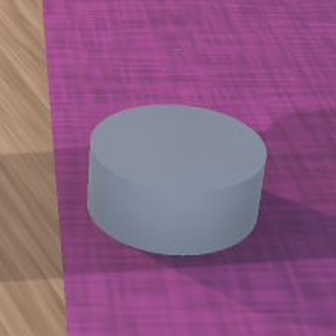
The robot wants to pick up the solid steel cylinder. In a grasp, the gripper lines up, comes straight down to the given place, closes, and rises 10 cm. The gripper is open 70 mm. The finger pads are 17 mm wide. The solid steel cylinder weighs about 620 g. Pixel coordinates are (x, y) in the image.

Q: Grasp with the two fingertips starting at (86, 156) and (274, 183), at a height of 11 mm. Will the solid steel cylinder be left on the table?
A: No.
